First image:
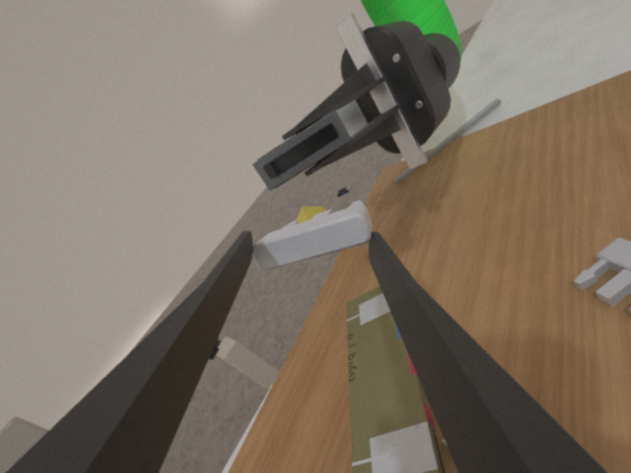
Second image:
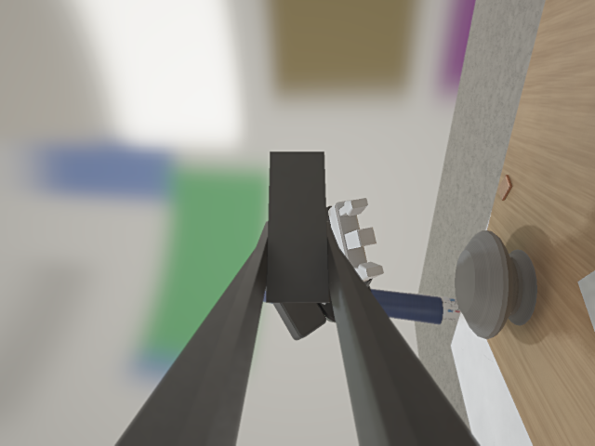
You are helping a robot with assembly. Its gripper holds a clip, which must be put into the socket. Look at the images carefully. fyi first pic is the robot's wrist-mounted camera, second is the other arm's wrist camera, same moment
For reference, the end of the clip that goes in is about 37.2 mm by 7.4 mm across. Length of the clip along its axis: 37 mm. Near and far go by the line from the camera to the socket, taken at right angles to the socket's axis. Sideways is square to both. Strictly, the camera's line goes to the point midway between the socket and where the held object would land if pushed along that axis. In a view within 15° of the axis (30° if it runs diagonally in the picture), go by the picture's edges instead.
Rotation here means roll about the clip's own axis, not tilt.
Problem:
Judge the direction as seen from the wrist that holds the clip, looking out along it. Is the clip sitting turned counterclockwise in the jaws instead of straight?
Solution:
Yes
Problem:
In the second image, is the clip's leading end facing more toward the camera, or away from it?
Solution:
Toward
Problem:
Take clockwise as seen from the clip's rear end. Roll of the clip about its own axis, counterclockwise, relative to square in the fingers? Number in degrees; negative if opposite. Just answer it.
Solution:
21
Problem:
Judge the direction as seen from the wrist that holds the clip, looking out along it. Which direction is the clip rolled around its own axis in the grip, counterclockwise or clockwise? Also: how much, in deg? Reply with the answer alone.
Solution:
Counterclockwise, 21°
